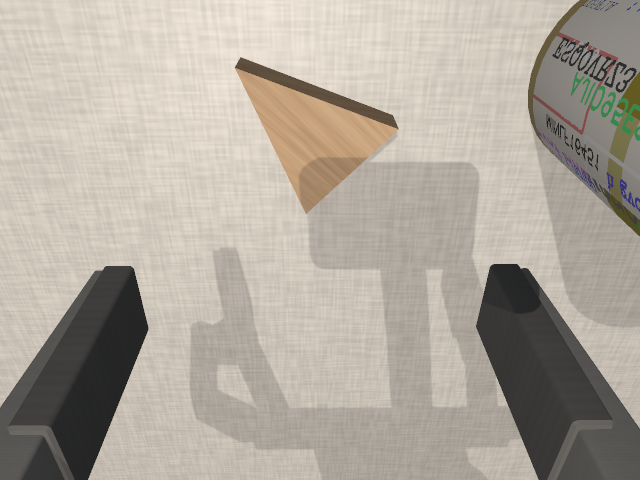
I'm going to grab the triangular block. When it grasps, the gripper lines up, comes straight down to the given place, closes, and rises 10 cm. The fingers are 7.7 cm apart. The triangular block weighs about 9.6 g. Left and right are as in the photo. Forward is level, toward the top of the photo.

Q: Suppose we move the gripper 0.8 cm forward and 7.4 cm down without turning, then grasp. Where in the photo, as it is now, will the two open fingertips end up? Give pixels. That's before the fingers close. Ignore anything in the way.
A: (201, 142) and (424, 142)

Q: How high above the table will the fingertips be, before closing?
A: 0.7 cm

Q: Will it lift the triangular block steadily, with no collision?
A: Yes.

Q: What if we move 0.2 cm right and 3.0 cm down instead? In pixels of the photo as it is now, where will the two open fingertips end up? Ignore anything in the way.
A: (180, 228) and (456, 227)

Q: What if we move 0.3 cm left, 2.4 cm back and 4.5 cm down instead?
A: (187, 269) and (421, 268)

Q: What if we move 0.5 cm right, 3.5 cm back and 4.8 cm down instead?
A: (217, 288) and (439, 286)

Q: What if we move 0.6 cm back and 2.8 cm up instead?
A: (103, 421) and (521, 417)

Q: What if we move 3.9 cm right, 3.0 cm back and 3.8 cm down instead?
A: (314, 296) and (549, 294)

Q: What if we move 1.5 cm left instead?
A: (77, 299) and (418, 297)

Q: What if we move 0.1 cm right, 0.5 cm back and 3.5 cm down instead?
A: (183, 235) and (447, 234)
